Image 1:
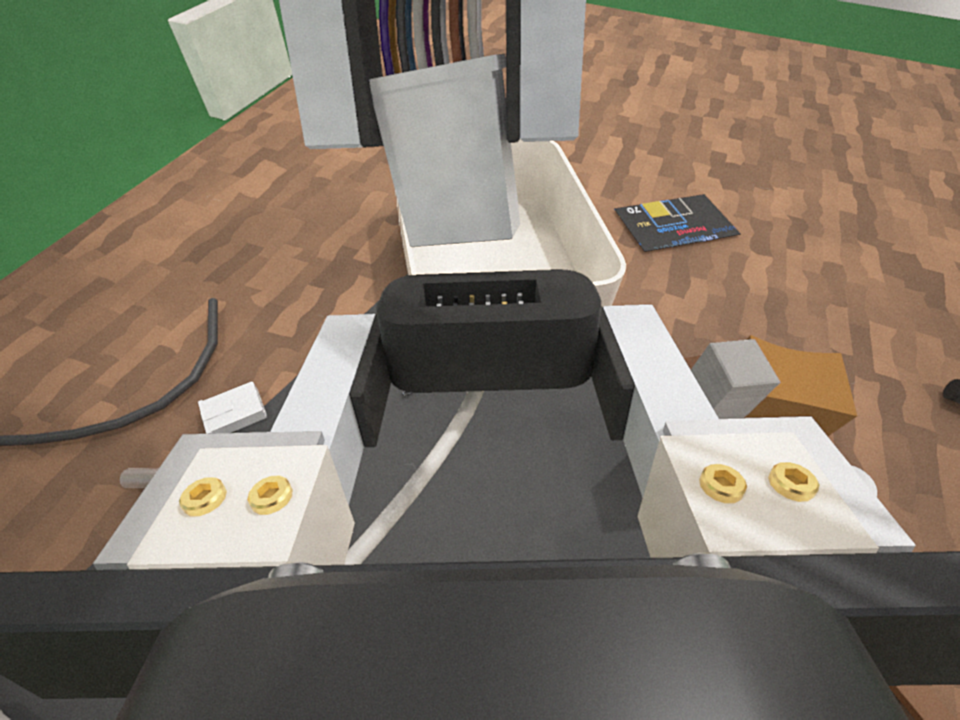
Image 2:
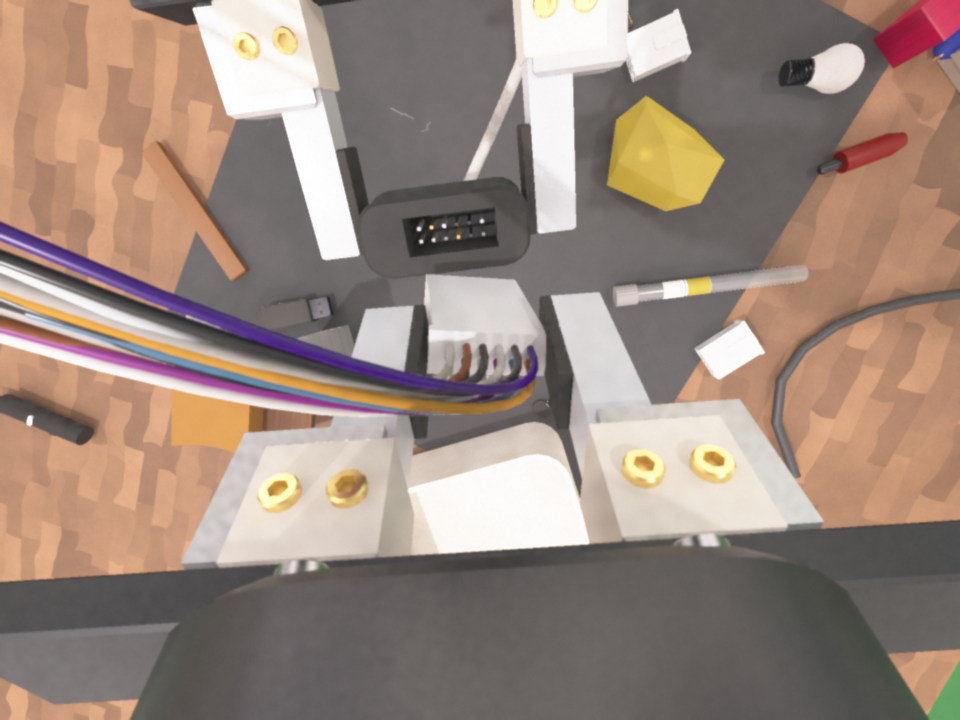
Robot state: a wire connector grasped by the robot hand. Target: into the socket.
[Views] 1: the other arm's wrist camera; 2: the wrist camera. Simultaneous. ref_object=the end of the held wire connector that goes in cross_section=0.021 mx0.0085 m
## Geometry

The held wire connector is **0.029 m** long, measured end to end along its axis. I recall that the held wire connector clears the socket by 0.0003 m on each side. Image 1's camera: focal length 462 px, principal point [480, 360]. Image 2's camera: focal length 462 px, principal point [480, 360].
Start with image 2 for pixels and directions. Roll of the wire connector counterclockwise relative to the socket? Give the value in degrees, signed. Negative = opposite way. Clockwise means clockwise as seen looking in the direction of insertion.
-13.5
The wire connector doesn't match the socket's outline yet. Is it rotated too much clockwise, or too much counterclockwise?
It's rotated too much clockwise.
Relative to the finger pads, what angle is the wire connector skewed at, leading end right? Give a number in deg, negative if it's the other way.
-7.1
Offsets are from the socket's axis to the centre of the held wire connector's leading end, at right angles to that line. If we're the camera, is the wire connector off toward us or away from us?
away from us
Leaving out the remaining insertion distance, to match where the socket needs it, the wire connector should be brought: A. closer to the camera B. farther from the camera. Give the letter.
A
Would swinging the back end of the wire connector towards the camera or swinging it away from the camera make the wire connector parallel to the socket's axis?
Towards
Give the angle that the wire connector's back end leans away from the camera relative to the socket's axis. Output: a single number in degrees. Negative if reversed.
1.8
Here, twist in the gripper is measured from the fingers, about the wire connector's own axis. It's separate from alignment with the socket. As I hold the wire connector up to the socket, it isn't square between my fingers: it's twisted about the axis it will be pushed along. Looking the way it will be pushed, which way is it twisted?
Clockwise
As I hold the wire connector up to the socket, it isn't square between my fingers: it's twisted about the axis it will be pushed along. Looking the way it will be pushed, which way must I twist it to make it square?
Counterclockwise
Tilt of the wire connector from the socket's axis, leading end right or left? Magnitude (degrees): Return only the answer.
7.6° left
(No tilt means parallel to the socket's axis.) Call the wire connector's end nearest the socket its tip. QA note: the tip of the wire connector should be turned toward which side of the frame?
Right
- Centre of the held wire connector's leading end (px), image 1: [465, 236]
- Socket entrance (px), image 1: [479, 292]
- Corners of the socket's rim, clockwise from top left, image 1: [423, 283], [536, 279], [541, 302], [417, 306]
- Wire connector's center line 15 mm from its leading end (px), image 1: [450, 156]
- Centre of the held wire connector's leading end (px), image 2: [469, 293]
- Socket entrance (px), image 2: [451, 233]
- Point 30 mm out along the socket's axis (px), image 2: [445, 272]
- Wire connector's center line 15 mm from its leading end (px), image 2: [478, 321]
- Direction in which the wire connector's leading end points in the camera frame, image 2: [-0.15, -0.51, 0.85]
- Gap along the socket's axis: 5.6 mm
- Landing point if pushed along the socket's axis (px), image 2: [469, 285]
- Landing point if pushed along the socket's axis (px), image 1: [466, 262]
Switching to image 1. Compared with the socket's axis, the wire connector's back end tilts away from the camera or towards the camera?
Away
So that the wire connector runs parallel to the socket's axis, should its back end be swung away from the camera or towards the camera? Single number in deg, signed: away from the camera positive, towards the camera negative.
-3.5
